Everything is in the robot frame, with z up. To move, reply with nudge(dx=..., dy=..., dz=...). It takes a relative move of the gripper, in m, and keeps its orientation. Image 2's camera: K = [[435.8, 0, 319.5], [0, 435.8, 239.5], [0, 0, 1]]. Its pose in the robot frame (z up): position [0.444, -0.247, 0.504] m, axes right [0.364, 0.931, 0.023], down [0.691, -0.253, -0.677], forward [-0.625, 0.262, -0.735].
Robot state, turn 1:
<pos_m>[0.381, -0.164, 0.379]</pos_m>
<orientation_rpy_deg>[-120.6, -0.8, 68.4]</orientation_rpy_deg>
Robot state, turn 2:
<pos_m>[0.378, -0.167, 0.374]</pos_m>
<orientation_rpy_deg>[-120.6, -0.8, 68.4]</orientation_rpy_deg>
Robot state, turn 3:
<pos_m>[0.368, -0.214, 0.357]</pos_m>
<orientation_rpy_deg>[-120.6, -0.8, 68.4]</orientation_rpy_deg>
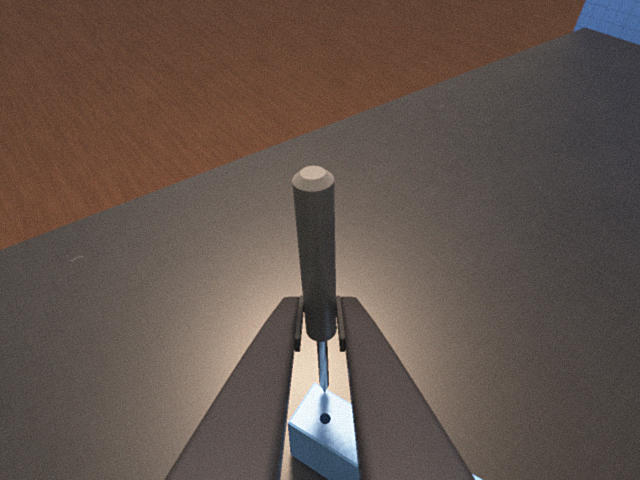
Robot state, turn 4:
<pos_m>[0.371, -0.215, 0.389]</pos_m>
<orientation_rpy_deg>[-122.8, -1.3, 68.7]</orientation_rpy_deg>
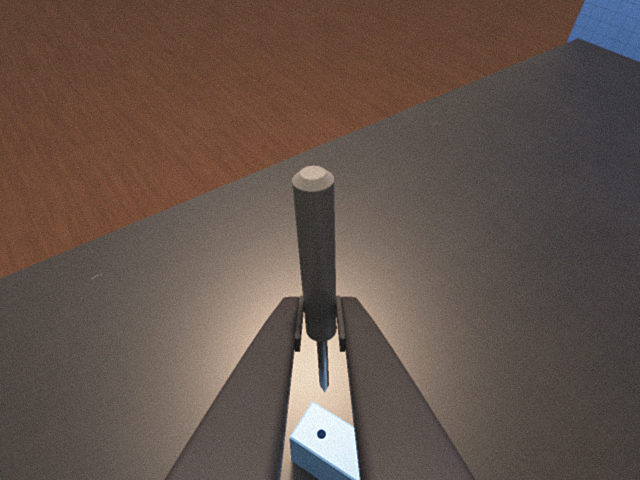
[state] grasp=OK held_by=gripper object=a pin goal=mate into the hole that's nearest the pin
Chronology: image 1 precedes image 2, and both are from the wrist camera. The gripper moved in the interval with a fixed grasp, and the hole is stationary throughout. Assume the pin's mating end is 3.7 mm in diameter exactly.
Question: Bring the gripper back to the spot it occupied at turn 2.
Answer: nudge(dx=0.007, dy=0.048, dz=-0.015)
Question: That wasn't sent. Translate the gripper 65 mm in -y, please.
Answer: nudge(dx=0.000, dy=-0.065, dz=0.000)
